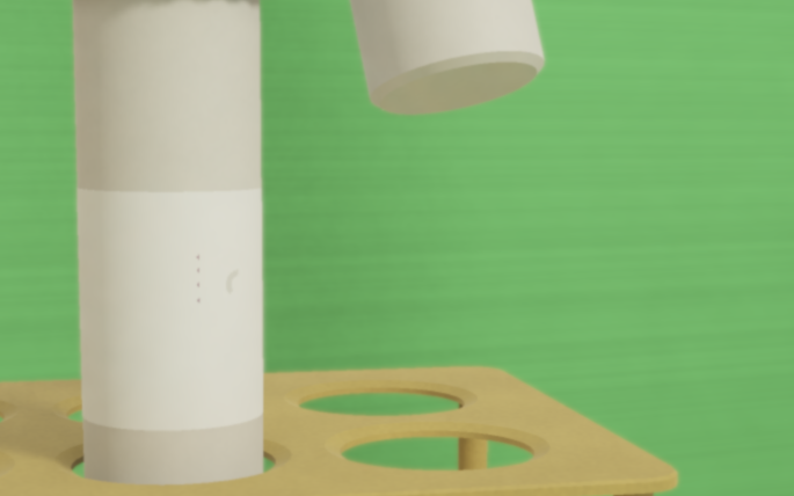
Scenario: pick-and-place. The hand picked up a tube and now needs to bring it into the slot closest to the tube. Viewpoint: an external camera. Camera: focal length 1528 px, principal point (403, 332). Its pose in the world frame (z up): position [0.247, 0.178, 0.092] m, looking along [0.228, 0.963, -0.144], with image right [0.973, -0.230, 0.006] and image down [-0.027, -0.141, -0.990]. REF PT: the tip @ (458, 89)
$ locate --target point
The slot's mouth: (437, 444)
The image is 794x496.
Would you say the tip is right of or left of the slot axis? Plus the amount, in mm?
right, 2.3 mm
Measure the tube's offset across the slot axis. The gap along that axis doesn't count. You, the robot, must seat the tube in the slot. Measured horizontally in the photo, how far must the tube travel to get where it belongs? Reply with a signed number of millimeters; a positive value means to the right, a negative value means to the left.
-2.3 mm
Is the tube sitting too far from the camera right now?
No
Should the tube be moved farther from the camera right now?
Yes
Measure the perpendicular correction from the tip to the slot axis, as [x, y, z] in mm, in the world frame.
[-1.6, 3.0, 0.0]
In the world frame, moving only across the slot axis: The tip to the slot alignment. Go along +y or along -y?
+y
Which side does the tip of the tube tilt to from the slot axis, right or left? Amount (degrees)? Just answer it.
right, 12°
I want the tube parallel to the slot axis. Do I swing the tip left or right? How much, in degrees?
left, 12°
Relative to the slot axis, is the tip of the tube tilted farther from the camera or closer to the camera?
closer
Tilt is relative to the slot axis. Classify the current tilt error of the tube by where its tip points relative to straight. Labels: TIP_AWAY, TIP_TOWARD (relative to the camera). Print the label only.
TIP_TOWARD
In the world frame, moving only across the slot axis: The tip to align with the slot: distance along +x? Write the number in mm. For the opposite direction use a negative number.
-1.6
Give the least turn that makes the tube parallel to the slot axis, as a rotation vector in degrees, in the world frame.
[17, 8, 0]
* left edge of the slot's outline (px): (339, 443)
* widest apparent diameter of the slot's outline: 195 px
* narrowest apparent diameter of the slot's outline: 42 px
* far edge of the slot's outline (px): (437, 424)
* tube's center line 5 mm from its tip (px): (450, 51)
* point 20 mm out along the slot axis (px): (438, 294)
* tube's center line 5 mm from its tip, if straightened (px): (459, 49)
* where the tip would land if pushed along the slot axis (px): (454, 448)
